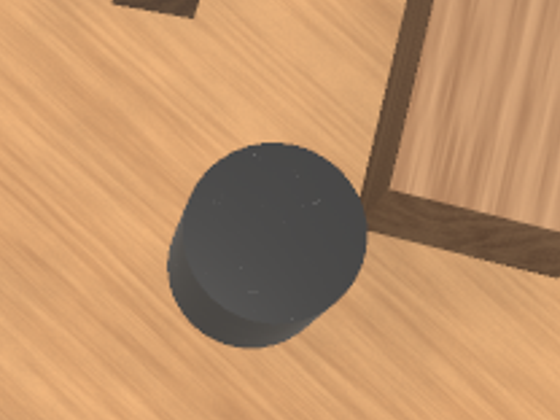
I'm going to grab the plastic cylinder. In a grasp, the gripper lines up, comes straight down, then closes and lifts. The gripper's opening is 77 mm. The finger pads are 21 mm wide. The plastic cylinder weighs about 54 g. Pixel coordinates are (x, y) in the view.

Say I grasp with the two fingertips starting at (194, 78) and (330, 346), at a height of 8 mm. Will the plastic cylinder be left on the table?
No
